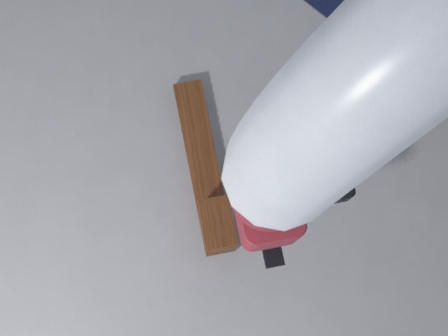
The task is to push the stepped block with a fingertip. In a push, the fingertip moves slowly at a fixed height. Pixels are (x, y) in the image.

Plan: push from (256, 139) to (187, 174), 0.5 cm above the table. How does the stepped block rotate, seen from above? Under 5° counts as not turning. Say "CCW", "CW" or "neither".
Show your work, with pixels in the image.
In the image, it goes mostly left.
The center of mass is at (210, 197).
The push's line passes above the center of mass.
Pushing left, above the center of mass, turns it counterclockwise.
Answer: CCW
